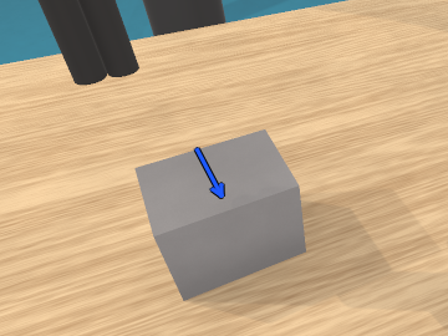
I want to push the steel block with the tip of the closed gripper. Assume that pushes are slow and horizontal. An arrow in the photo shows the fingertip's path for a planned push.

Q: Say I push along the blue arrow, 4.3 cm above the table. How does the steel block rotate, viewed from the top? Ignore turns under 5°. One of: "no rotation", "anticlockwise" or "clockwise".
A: no rotation

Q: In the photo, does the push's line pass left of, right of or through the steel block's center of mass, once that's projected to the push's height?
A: Through it

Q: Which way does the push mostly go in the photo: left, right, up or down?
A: down

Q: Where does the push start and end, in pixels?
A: From [197, 149] to [221, 195]
